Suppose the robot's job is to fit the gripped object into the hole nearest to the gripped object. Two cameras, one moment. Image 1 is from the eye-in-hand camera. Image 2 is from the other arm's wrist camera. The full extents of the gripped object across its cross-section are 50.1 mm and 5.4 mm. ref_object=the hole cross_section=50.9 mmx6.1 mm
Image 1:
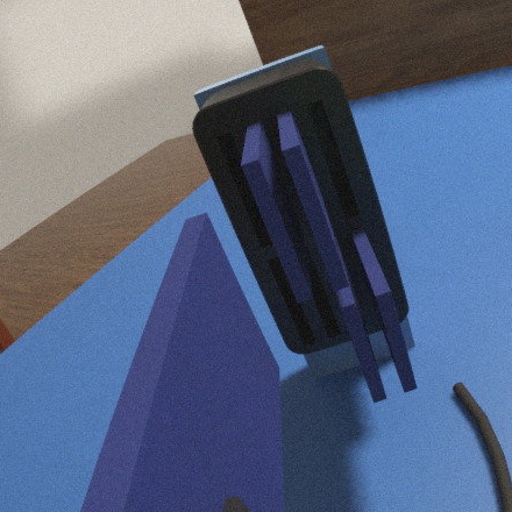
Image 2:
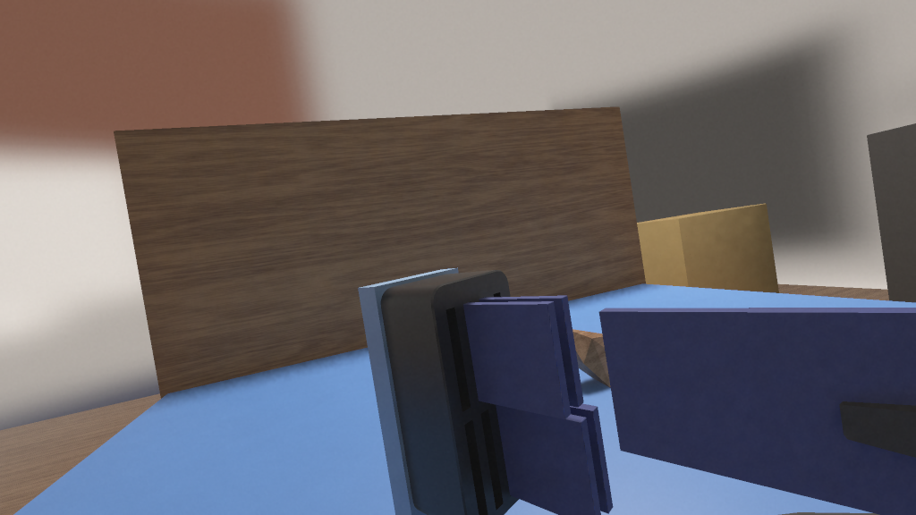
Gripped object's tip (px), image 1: (236, 300)
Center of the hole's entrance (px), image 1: (247, 192)
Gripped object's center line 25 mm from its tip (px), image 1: (229, 365)
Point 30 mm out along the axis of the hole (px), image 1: (243, 223)
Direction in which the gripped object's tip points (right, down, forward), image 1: [0.00, -0.29, 0.96]
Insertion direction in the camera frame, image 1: [0.00, -0.29, 0.96]
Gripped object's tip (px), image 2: (612, 378)
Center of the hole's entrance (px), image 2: (458, 359)
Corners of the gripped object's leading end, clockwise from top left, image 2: (598, 311), (604, 308), (625, 443), (620, 450)
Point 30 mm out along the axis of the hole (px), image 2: (506, 365)
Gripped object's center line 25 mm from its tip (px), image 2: (689, 388)
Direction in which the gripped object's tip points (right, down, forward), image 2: [-0.73, 0.10, 0.68]
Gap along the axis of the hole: 77.7 mm
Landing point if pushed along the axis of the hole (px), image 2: (458, 359)
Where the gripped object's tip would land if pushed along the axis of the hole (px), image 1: (247, 192)

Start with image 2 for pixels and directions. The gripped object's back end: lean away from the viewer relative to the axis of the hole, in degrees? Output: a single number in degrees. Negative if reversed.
0
